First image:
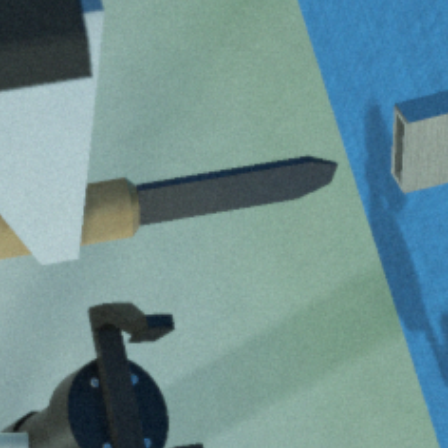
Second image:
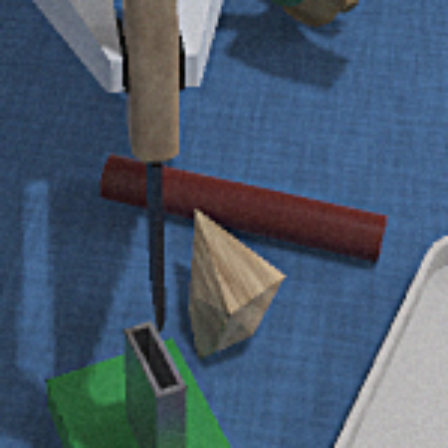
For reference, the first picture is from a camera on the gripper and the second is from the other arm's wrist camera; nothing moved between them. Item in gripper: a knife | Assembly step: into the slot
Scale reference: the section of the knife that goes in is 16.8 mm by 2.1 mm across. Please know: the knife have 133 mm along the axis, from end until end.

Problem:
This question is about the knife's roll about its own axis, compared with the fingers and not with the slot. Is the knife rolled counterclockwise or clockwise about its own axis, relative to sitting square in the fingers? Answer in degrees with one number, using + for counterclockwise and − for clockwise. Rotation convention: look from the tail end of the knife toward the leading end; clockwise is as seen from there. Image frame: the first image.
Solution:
0
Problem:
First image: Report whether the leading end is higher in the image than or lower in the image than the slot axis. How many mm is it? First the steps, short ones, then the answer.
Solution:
Leading end at [333, 172], slot at [398, 149]
Gap along the axis ≈ 16.3 mm
Pushed straight in, it lands at [398, 156]
Its miss has a component of 6.6 px toward the bottom of the picture
Scale that way ≈ 4.03 px/mm
Offset = 6.6 / 4.03 = 1.6 mm
So: 1.6 mm lower
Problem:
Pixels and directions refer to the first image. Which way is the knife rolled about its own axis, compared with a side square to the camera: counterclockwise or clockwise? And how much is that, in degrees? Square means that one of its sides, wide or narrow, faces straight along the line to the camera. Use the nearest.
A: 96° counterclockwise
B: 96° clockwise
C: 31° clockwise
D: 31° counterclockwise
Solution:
D
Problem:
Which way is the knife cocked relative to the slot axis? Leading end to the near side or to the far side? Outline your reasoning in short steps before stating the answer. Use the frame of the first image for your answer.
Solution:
If it were straight, the knife would be seen about 77° from end-on
It's seen about 70° from end-on
Its tail end leans 77 - 70 = 7° to the near side, so its leading end points to the far side
So: Far side
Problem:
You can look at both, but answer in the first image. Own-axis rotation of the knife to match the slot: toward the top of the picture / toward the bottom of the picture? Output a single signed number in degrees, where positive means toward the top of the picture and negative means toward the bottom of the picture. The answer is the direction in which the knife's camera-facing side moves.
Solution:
16
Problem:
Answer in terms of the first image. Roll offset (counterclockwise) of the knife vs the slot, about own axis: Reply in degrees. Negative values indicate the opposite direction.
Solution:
-16
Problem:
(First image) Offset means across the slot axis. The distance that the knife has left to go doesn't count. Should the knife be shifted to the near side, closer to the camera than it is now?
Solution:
Yes
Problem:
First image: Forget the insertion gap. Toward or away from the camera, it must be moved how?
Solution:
Toward the camera
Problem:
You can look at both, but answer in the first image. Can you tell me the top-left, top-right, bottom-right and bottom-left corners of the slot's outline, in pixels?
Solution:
[396, 113], [404, 125], [400, 184], [393, 172]
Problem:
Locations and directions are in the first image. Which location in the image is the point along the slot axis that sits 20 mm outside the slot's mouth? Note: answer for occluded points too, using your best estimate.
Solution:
[318, 169]
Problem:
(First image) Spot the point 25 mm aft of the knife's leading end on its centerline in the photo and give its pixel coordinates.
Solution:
[237, 189]
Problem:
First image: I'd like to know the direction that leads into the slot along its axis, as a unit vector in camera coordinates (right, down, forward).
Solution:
[0.97, -0.24, -0.08]
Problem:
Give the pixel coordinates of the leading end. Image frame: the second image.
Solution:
[157, 321]
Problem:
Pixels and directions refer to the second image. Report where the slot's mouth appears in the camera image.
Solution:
[154, 356]
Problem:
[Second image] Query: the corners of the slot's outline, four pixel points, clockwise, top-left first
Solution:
[131, 331], [148, 326], [178, 383], [160, 389]
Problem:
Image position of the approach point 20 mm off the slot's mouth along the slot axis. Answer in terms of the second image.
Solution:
[153, 305]
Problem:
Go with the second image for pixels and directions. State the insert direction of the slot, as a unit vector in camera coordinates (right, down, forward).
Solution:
[0.01, 0.76, 0.65]
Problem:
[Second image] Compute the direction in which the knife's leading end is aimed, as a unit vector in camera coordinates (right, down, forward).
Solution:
[0.02, 0.85, 0.52]
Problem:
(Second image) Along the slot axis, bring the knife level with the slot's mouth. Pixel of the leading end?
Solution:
[158, 363]
